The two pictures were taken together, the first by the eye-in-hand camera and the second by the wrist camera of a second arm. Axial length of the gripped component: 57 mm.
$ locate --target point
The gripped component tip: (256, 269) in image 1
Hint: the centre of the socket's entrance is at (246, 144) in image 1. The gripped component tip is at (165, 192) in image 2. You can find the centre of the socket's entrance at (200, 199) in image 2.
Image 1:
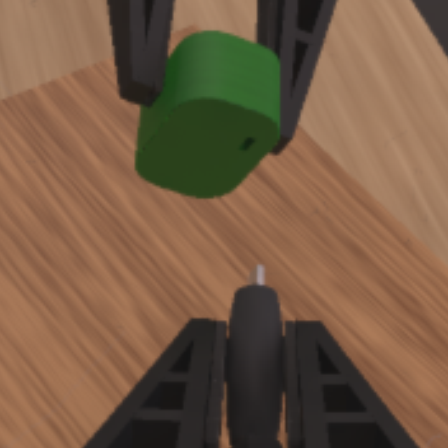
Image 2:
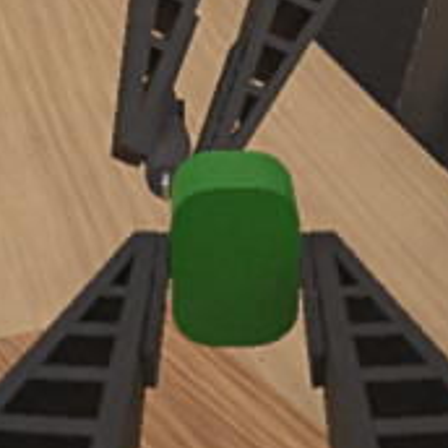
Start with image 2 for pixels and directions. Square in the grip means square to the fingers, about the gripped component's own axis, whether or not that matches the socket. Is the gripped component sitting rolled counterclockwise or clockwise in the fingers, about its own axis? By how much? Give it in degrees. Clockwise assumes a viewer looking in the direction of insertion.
Can't tell exactly from this view: probably between 43 deg clockwise and 12 deg clockwise. I'd look again from closer, or from another side.
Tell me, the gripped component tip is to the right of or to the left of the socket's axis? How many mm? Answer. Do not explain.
6 mm left
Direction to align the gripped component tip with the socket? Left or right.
Right
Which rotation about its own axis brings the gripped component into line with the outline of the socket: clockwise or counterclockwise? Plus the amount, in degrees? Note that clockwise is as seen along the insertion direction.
Can't tell exactly from this view: probably between 20 deg clockwise and 11 deg counterclockwise. I'd look again from closer, or from another side.
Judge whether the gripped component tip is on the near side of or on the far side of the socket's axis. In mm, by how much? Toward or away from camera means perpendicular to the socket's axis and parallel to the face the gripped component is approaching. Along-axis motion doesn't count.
8 mm to the far side
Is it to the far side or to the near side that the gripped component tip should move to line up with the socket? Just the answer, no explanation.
Near side
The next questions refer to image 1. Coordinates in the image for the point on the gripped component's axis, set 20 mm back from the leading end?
(254, 370)
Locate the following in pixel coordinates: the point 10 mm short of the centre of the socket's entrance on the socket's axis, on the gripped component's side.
(245, 189)
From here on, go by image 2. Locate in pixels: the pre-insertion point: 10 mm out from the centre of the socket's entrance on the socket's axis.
(199, 177)
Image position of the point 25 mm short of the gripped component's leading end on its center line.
(168, 145)
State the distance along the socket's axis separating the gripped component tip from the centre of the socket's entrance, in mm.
21
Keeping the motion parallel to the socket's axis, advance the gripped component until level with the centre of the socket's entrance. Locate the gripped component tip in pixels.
(162, 240)
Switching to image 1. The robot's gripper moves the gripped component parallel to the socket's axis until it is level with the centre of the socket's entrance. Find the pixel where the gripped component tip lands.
(257, 176)
